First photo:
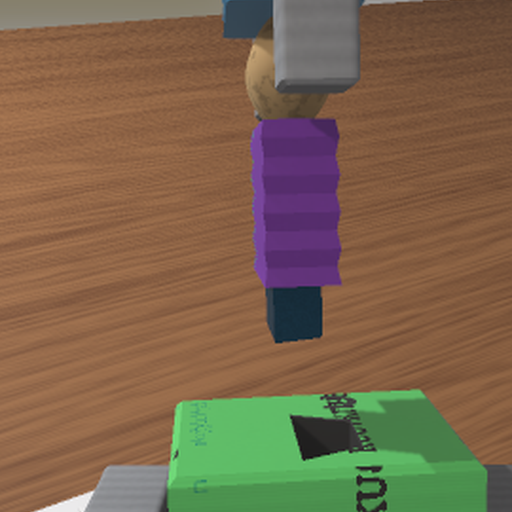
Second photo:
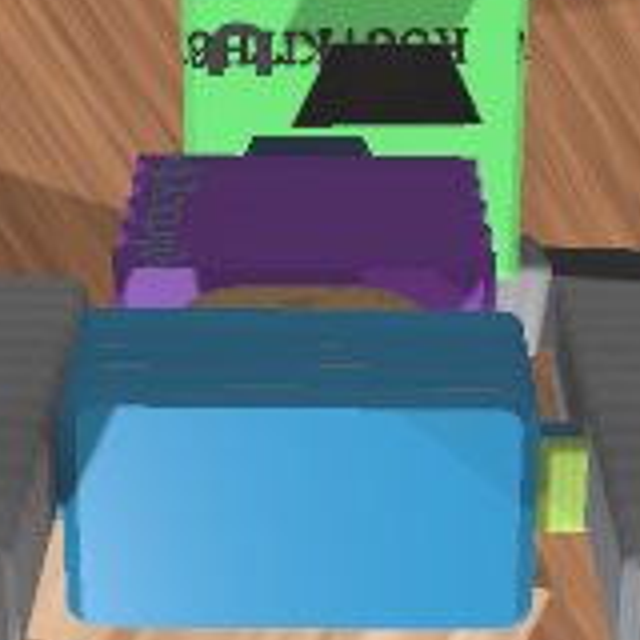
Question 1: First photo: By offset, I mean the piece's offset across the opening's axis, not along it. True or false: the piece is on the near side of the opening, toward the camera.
False
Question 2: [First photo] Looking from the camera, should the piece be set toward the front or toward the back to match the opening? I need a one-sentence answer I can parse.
It should be set toward the front.
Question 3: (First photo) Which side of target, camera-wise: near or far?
Far.
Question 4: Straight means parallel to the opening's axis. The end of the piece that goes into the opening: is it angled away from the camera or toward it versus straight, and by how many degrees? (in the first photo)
Toward the camera, 4°
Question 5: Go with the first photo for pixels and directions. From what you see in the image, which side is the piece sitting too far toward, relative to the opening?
The left
